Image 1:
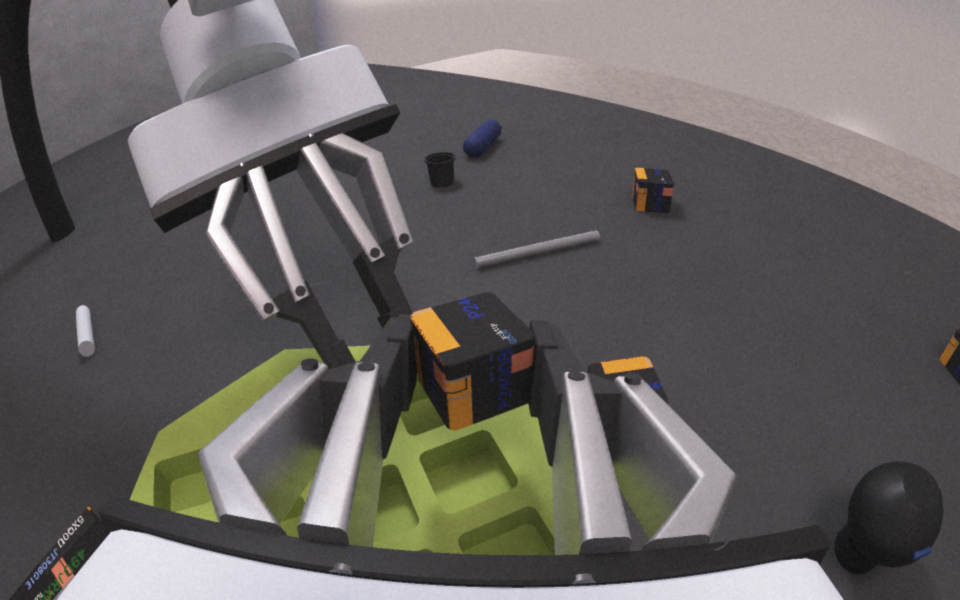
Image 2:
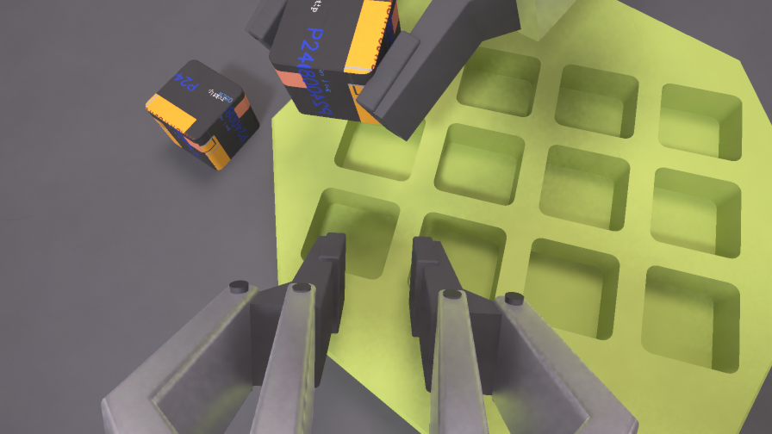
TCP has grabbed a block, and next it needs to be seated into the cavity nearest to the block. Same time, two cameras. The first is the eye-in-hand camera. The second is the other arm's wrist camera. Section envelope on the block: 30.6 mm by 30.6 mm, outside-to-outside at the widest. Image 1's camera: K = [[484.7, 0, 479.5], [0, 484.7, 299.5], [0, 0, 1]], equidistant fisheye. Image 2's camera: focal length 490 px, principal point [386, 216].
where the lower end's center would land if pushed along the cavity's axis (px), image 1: [479, 456]
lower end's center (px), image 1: [472, 389]
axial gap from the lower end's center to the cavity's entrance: 42 mm
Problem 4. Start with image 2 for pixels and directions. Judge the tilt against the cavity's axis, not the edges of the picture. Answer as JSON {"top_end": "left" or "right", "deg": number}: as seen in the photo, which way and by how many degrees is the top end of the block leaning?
{"top_end": "left", "deg": 6}
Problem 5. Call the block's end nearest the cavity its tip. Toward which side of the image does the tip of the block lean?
Right
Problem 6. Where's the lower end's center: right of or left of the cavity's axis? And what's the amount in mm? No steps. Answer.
left, 8 mm
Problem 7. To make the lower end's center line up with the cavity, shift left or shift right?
right
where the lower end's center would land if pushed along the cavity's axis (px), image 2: [361, 144]
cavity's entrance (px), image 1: [467, 469]
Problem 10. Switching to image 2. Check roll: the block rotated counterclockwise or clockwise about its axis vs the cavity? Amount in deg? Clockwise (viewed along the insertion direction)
counterclockwise, 2°
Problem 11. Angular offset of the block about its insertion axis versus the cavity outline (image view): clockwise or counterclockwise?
counterclockwise
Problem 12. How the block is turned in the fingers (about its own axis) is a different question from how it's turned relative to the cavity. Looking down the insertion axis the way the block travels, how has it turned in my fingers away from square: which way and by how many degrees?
Counterclockwise, 27 degrees
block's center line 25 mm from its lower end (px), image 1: [470, 330]
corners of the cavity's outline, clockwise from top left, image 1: [416, 454], [487, 427], [521, 484], [445, 516]
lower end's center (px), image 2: [351, 79]
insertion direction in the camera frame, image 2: [0.03, 0.38, 0.93]
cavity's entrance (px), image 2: [380, 140]
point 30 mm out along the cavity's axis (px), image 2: [376, 96]
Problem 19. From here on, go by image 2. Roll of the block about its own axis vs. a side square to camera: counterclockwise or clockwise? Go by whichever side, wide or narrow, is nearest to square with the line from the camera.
clockwise
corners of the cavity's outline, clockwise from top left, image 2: [354, 101], [427, 116], [408, 183], [331, 165]
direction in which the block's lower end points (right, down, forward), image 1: [0.02, 0.85, 0.53]
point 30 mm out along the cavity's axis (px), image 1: [460, 425]
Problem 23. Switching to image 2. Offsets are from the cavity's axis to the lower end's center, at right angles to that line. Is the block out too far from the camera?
No
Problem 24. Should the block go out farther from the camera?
Yes
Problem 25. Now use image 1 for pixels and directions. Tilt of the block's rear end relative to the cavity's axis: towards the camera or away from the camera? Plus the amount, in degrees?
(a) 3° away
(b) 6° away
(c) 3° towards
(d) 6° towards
b
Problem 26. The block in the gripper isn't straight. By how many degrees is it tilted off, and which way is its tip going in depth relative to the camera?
6°, tip toward the camera
